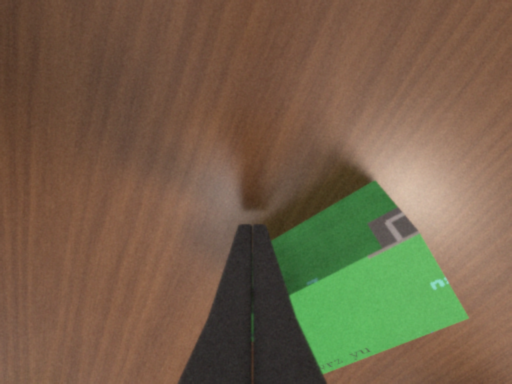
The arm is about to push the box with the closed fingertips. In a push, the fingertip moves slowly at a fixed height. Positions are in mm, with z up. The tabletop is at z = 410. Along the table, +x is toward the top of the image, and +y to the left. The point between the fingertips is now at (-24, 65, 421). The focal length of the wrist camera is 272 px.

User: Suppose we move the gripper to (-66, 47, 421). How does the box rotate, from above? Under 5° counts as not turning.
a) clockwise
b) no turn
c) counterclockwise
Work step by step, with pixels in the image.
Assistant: The push goes from (252, 230) to (288, 298).
In the image, it goes mostly down.
The center of mass is at (337, 286). Projected to the push's height, it's at (334, 276).
The push's line passes left of the center of mass.
Pushing down, left of the center of mass, turns it counterclockwise.
Answer: c

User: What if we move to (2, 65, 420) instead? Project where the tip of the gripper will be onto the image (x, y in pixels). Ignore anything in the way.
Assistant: (251, 172)

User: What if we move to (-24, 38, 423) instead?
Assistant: (317, 233)
